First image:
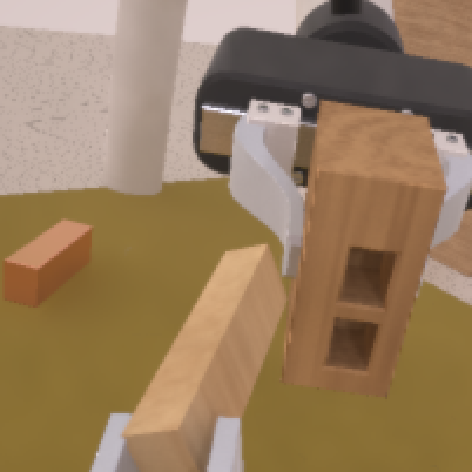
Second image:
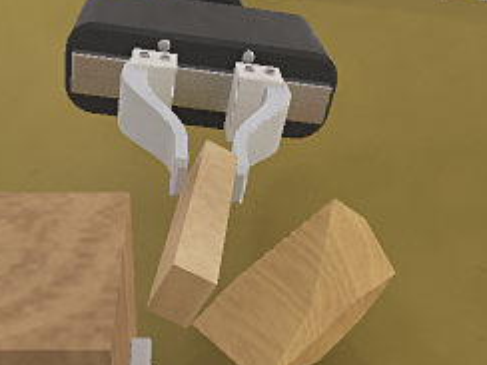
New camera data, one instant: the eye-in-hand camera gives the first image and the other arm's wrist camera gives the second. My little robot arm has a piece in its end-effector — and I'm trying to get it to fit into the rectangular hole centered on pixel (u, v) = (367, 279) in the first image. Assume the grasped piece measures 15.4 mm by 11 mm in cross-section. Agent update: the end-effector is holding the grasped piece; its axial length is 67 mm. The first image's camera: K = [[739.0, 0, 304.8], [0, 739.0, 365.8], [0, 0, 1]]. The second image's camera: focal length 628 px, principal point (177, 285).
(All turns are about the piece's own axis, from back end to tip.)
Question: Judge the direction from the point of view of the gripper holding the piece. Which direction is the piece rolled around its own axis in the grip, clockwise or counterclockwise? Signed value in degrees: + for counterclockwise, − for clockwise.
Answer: +18
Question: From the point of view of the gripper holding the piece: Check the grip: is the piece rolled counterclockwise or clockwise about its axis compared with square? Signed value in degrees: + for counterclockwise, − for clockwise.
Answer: +18
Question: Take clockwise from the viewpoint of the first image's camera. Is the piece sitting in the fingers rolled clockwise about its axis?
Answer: no
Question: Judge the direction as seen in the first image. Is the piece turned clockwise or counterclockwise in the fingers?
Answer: counterclockwise
